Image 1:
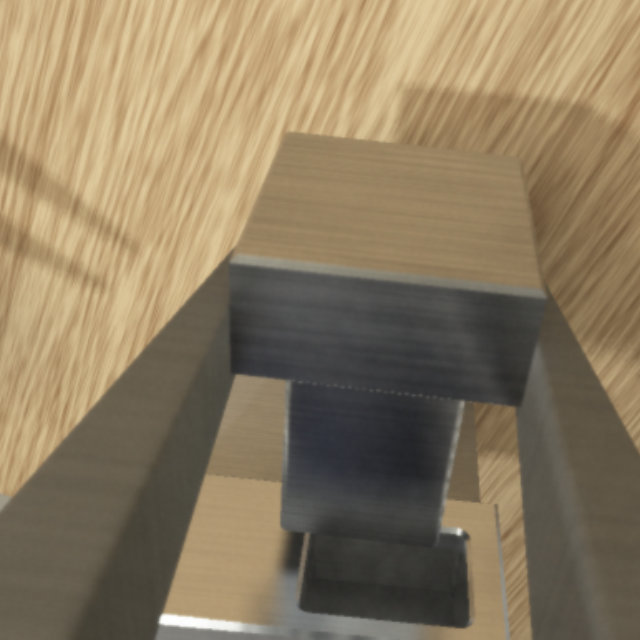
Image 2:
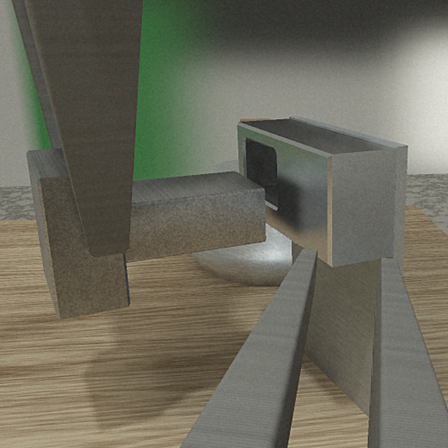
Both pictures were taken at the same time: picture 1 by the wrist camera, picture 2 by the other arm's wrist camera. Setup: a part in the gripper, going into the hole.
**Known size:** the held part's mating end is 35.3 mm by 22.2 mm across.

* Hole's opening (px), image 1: (386, 567)
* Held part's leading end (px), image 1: (362, 499)
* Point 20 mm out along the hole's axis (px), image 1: (395, 507)
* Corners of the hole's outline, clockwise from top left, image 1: (312, 516), (466, 532), (470, 625), (298, 607)
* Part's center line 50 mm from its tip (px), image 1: (382, 328)
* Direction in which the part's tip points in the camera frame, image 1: [-0.09, 0.85, 0.52]
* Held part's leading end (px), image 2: (249, 205)
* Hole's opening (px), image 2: (259, 172)
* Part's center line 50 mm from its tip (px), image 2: (125, 220)
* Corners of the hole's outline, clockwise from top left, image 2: (243, 137), (275, 151), (277, 209), (245, 190)
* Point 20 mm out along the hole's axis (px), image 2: (213, 176)
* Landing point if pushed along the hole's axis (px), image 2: (266, 202)
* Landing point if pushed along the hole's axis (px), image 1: (360, 521)
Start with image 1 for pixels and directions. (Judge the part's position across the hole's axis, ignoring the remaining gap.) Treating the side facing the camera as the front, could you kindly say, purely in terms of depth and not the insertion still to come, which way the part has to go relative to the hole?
Toward the front
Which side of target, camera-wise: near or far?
Far.
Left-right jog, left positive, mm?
-7 mm
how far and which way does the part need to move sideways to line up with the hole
7 mm right
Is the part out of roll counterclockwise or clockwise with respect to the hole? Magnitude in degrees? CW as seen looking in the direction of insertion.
Clockwise, 1 degree
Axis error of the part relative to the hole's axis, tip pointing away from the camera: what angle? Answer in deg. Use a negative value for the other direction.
0
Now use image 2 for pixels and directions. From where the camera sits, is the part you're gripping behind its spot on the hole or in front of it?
In front
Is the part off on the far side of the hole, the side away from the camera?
No
